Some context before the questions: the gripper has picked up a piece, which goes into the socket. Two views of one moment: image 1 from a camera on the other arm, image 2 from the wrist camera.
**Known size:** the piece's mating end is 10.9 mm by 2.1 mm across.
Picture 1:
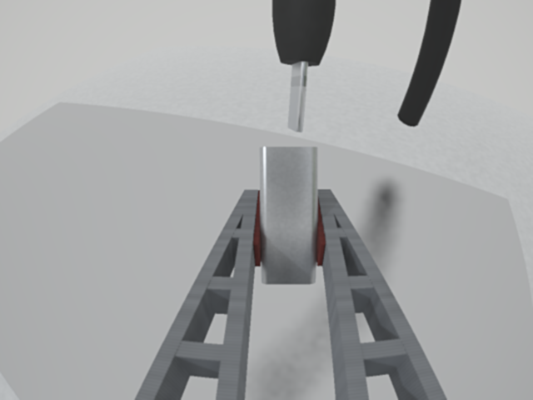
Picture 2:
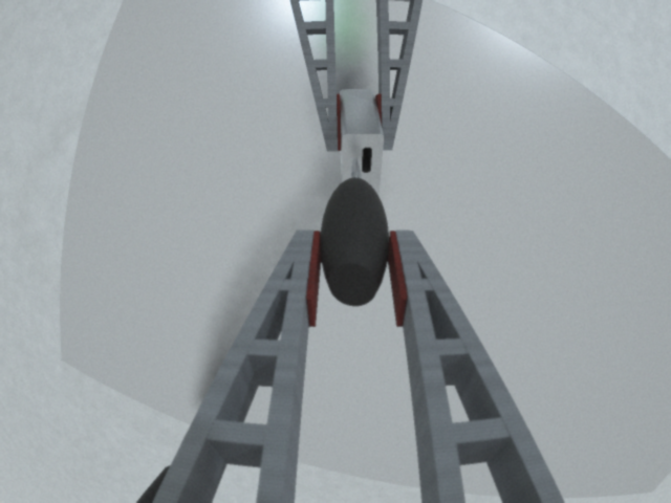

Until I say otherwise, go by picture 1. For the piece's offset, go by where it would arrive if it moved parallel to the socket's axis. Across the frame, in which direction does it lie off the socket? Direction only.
right
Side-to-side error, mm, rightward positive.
4 mm
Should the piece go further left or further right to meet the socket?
left
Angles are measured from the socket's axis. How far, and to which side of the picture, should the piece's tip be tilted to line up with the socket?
5° to the right
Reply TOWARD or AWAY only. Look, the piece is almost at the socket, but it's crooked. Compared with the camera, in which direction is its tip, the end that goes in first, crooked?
AWAY
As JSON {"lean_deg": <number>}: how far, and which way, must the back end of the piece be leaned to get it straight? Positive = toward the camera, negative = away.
{"lean_deg": -15}
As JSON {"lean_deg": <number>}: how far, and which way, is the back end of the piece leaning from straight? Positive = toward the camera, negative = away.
{"lean_deg": 15}
